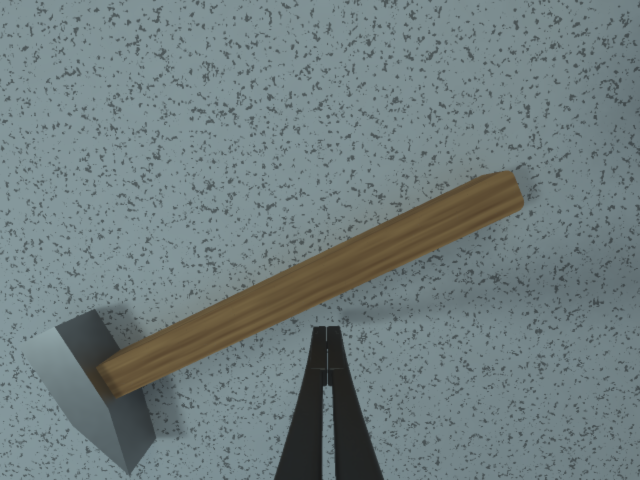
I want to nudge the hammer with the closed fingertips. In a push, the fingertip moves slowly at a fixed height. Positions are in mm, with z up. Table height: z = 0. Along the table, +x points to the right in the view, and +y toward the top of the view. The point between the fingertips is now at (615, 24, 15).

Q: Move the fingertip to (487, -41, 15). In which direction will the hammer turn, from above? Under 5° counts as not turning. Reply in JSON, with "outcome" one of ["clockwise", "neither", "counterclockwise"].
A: {"outcome": "clockwise"}

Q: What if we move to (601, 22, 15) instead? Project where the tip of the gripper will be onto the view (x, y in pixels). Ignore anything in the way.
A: (300, 336)
